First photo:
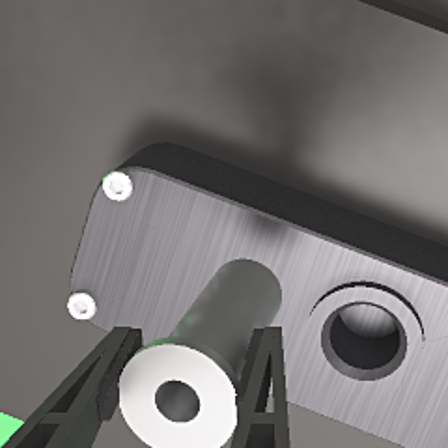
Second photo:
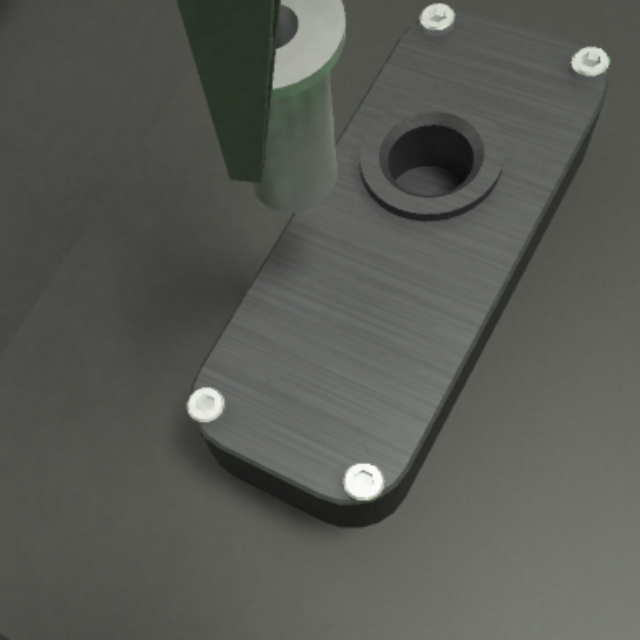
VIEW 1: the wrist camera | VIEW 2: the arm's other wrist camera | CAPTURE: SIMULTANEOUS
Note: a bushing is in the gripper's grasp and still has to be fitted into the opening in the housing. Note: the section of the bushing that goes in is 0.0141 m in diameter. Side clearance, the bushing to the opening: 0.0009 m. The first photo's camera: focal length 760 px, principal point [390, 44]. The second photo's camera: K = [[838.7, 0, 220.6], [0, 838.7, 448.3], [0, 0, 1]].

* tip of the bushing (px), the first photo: [246, 292]
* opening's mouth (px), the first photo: [363, 341]
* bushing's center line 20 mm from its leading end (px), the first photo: [207, 354]
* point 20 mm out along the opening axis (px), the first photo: [350, 400]
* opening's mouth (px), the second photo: [431, 153]
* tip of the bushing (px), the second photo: [293, 174]
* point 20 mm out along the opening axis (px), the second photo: [438, 74]
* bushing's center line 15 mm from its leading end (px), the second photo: [284, 114]
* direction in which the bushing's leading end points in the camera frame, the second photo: [0.17, 0.28, 0.94]
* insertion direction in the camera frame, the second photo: [0.17, 0.32, 0.93]
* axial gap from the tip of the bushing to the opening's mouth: 19.1 mm
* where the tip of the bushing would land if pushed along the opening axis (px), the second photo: [303, 239]
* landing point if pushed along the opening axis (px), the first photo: [271, 247]
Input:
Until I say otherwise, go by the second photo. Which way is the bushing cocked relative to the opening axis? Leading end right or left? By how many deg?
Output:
right, 0.1 deg
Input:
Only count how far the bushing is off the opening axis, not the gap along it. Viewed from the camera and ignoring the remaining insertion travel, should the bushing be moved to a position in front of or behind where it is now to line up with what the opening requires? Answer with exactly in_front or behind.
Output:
behind
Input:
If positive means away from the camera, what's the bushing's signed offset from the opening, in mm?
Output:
-16.9 mm
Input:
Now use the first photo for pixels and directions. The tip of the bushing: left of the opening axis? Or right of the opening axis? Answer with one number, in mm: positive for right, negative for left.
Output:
-25.9
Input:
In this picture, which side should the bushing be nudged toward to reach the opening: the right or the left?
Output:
It should be nudged toward the right.
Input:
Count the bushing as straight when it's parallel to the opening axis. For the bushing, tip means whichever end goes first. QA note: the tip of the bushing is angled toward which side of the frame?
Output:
Right
